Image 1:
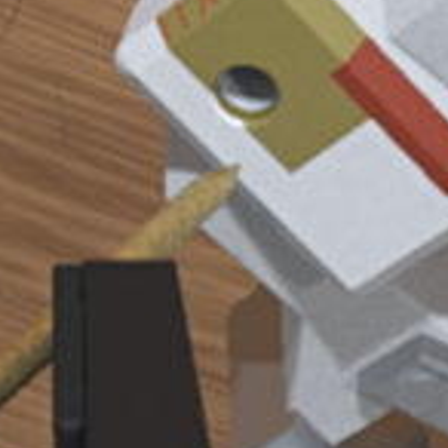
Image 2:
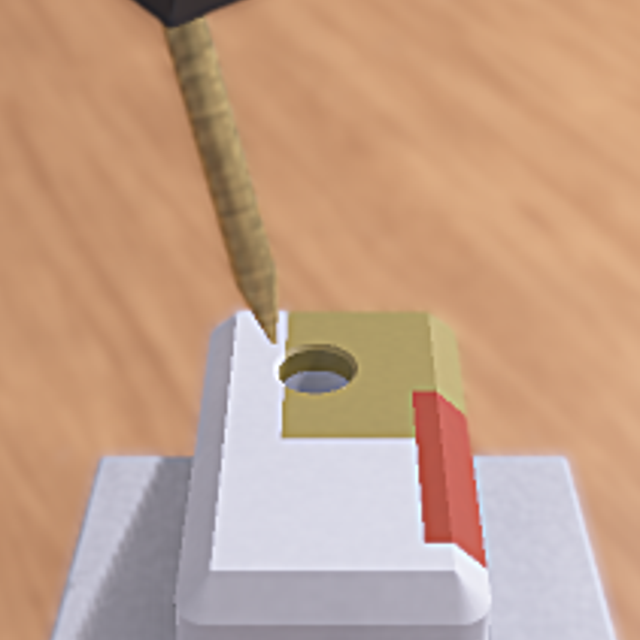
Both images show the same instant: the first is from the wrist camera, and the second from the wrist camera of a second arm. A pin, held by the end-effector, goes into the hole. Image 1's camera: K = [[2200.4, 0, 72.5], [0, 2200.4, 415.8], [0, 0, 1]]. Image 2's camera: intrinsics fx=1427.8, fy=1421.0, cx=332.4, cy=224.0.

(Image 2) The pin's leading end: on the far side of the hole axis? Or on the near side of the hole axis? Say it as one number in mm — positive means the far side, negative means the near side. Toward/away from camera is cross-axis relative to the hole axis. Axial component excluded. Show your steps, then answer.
Image 2: tip at [274, 343], hole at [315, 367]
Image 1: tip at [239, 165], hole at [245, 95]
Let g be the gap along the axis, d the offset away from image 2's camera, and s the offset to the right in image 2
s ≈ -2.5 mm
In image 2 it looks 1.5 mm out along the axis: 0.81 g + 0.59 d + 0.01 s = 1.5
In image 1 it looks 1.0 mm across the axis (right is positive): -0.86 d + 0.52 s = 1.0
Solving: g = 3.8 mm, d = -2.7 mm
Final answer: -2.7
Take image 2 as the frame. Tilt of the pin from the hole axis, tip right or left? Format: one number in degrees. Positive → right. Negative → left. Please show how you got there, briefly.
Tip at [274, 343]
10 mm back along its center line: [229, 185]
If it were straight, that would be at [271, 197]
The difference has a component of 42.3 px left
At about 17.61 px/mm, that's 42.3 / 17.61 = 2.4 mm
Its tail end leans asin(2.4 / 10) = 14° that way, so its tip points right
Final answer: 14
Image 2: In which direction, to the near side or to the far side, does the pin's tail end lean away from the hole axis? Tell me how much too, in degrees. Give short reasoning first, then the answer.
If it were straight, the pin would be seen about 55° from end-on
It's seen about 72° from end-on
Its tail end leans 72 - 55 = 17° to the far side, so its tip points to the near side
Final answer: 17 deg to the far side
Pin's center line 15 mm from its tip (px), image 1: [128, 264]
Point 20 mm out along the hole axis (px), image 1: [199, 251]
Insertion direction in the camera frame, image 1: [0.21, -0.62, 0.75]
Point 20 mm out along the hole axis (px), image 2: [313, 75]
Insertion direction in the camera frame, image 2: [0.00, 0.86, 0.50]
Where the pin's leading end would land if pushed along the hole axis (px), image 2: [276, 393]
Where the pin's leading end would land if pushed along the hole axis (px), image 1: [247, 138]
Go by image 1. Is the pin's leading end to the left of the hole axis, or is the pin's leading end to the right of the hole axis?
Right
